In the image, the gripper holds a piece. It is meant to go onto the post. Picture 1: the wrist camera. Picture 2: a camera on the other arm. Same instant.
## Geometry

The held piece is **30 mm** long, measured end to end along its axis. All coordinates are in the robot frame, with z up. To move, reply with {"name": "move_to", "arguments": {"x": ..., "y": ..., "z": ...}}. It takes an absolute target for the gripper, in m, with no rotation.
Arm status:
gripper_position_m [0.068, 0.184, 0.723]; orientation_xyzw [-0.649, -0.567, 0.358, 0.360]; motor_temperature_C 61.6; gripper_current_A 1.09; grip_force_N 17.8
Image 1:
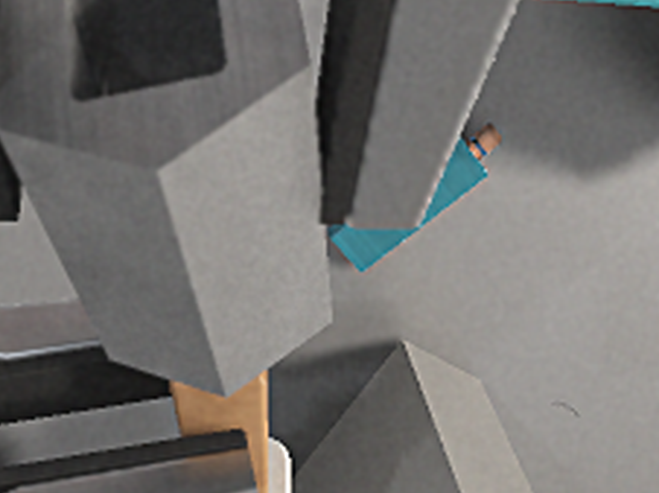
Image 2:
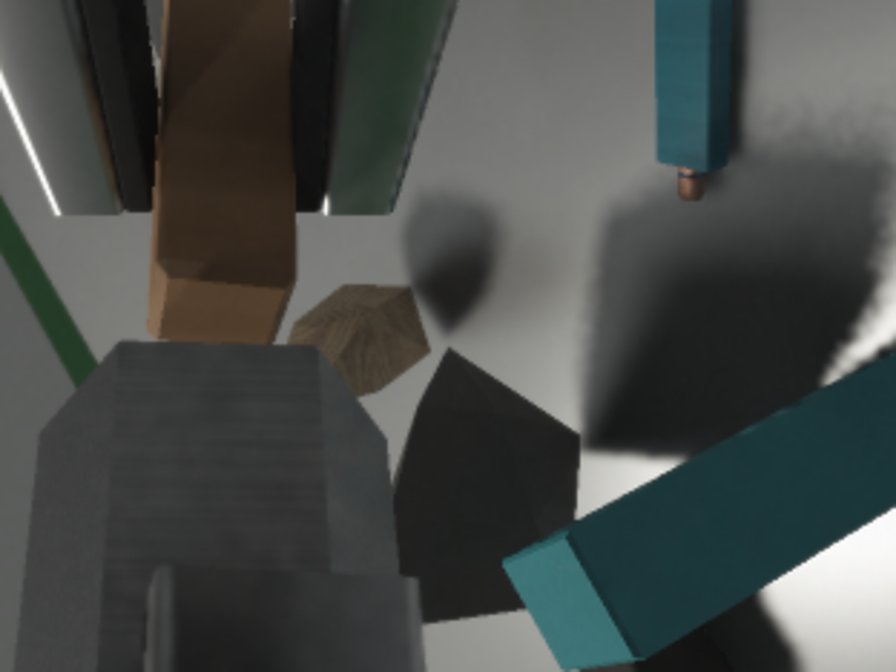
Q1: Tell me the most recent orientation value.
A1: [-0.649, -0.567, 0.358, 0.360]
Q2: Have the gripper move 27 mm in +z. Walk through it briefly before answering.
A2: Now at [0.068, 0.184, 0.723]
Move by [0.000, 0.000, 0.027]
x: 0.068 + 0.000 = 0.068
y: 0.184 + 0.000 = 0.184
z: 0.723 + 0.027 = 0.750
So: {"name": "move_to", "arguments": {"x": 0.068, "y": 0.184, "z": 0.750}}
